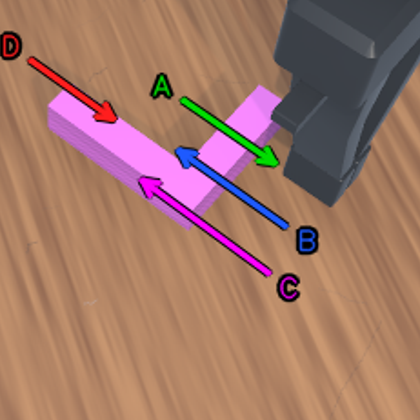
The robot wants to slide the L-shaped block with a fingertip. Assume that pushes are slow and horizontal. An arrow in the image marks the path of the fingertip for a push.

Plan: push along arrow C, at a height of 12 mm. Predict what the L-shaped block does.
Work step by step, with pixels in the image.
The push goes from [268, 272] to [142, 180].
In the image, it goes mostly left.
The center of mass is at [171, 151].
The push's line passes below the center of mass.
Pushing left, below the center of mass, turns it clockwise.
Answer: It slides, and turns clockwise by about 30° (seen from above).
